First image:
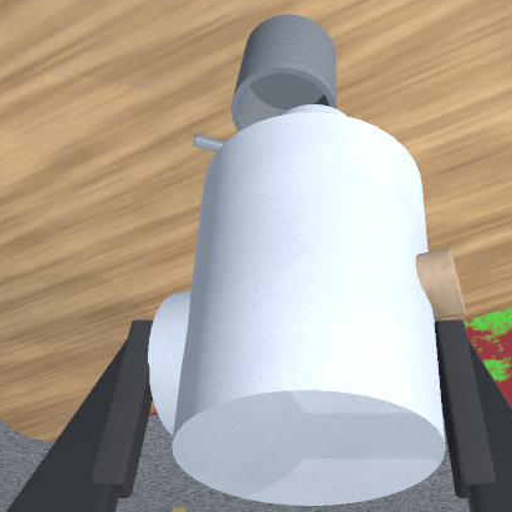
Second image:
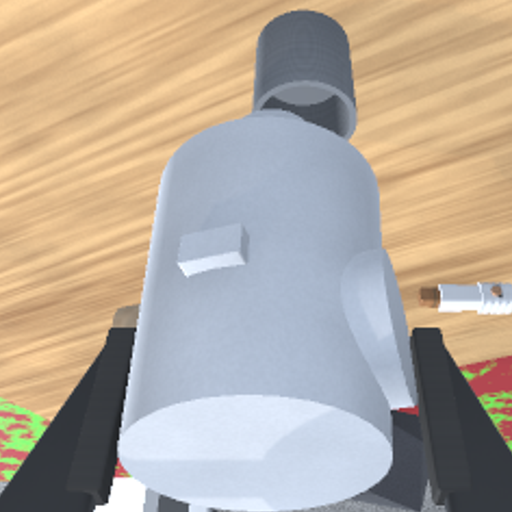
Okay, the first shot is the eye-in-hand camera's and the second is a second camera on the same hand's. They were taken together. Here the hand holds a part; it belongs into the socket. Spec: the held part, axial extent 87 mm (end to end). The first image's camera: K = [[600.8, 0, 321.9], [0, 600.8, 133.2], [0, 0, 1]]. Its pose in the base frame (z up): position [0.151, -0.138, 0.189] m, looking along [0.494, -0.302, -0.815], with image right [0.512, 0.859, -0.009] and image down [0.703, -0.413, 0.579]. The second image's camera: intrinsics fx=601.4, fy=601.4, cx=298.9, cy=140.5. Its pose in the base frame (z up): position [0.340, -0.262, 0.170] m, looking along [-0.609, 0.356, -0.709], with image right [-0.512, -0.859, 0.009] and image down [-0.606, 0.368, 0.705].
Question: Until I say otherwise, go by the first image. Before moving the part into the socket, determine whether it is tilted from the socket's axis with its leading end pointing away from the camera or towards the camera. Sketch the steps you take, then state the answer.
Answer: If it were straight, the part would be seen about 36° from end-on
It's seen about 41° from end-on
Its rear end leans 41 - 36 = 5° away from the camera, so its leading end points towards the camera
Answer: towards
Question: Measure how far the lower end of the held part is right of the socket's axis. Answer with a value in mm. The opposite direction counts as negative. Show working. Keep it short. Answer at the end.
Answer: Leading end at (314, 138), socket at (284, 113)
Gap along the axis ≈ 10.8 mm
Pushed straight in, it lands at (314, 117)
Its miss has a component of 30.9 px right
Scale that way ≈ 3.29 px/mm
Offset = 30.9 / 3.29 = 9.4 mm
Answer: +9.4
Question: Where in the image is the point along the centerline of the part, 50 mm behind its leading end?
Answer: (311, 282)
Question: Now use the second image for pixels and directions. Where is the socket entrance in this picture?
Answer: (304, 121)
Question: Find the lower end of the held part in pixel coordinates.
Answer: (272, 143)
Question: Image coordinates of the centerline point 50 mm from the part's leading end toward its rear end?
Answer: (265, 287)
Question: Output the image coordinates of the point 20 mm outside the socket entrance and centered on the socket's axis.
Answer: (305, 170)
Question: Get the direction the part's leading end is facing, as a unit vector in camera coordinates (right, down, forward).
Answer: [0.00, -0.64, 0.76]
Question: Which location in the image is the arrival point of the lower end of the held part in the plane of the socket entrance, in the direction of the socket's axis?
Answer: (273, 118)
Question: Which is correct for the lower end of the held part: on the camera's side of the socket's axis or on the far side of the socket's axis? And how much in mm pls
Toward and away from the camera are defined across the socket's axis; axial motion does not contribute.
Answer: camera's side, 1.4 mm
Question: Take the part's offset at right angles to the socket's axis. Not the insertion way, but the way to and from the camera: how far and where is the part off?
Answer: 1.4 mm too close to the camera
